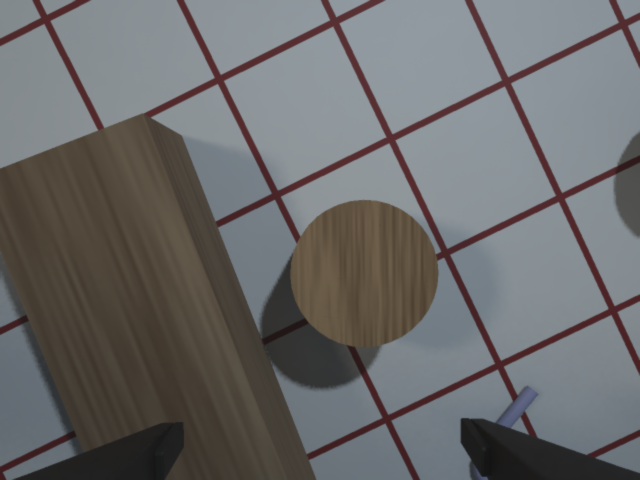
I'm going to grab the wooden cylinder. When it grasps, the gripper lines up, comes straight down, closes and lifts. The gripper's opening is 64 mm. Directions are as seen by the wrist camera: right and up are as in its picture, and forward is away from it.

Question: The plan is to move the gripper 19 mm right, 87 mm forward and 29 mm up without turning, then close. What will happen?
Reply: It's held firmly, and lifts cleanly.

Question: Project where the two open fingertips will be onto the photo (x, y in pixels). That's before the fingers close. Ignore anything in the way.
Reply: [287, 280] and [448, 278]

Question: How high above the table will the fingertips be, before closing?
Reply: 22 mm

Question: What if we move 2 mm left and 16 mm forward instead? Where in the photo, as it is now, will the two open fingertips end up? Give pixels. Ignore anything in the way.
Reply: [192, 411] and [435, 407]

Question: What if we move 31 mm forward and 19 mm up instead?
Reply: [211, 328] and [431, 325]

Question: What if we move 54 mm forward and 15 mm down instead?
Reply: [225, 419] and [417, 417]

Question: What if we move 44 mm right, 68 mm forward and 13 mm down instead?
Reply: [354, 401] and [531, 399]

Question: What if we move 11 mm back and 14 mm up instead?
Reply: [170, 385] and [474, 381]

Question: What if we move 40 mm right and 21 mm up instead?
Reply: [356, 342] and [632, 338]
